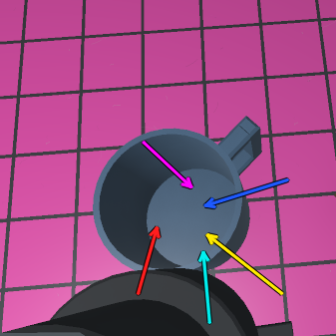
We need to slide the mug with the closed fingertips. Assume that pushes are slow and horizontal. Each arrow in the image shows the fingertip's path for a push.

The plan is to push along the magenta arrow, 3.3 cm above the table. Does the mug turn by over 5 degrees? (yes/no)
yes
